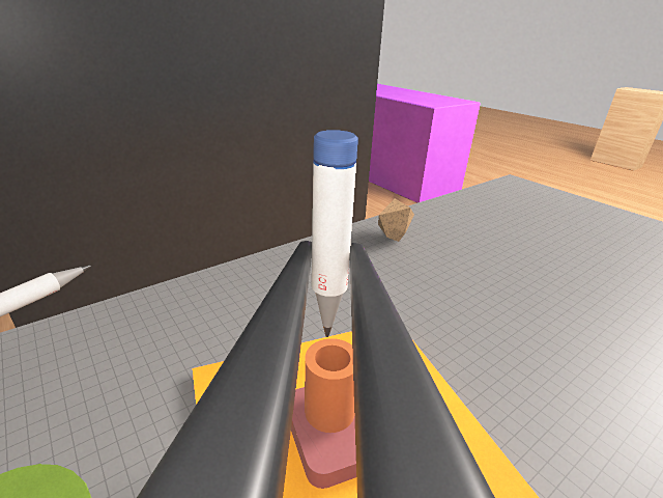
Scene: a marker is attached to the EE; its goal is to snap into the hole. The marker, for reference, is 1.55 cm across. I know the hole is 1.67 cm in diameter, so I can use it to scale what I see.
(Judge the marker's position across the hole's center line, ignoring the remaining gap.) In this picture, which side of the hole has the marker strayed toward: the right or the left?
It has strayed toward the left.

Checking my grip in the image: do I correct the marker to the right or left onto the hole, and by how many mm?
Right, 3.1 mm

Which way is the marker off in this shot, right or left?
It's off to the left.

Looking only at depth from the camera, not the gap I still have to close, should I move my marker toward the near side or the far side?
Toward the near side.

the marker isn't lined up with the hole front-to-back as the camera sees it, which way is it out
back, away from the camera
